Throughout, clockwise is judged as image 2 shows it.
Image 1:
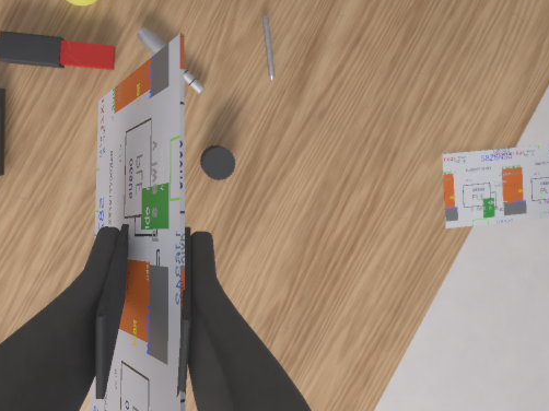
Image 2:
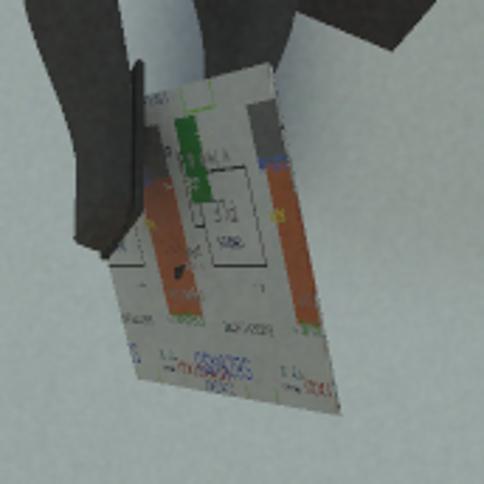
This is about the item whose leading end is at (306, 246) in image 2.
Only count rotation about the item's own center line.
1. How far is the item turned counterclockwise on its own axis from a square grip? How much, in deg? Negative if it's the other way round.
25
